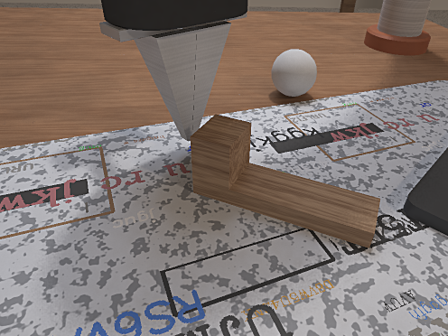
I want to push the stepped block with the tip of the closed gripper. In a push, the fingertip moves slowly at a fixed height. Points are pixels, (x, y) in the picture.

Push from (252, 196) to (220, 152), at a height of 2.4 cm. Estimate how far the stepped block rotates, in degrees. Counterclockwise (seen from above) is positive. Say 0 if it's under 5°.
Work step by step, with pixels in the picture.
In the picture, it goes mostly up.
The center of mass is at (260, 178). Projected to the push's height, it's at (261, 165).
The push's line passes left of the center of mass.
Pushing up, left of the center of mass, turns it clockwise.
Answer: -25
